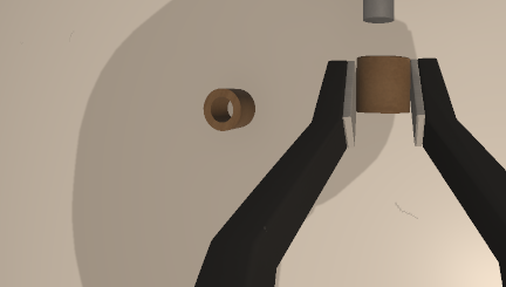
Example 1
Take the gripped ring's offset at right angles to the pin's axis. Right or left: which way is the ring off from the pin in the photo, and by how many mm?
Right, 1.4 mm

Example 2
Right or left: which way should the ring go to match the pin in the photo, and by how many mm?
Left, 1.4 mm

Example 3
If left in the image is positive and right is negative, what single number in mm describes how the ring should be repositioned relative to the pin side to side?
+1.4 mm

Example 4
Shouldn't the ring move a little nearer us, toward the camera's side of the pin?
Yes
